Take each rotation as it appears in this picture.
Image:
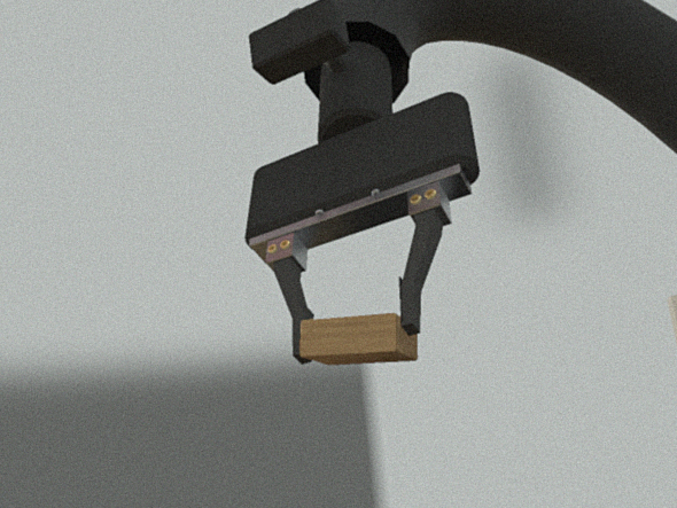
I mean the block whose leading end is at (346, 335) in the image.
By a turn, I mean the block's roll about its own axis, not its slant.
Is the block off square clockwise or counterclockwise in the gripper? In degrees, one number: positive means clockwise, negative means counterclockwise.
11

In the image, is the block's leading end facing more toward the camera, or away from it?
toward
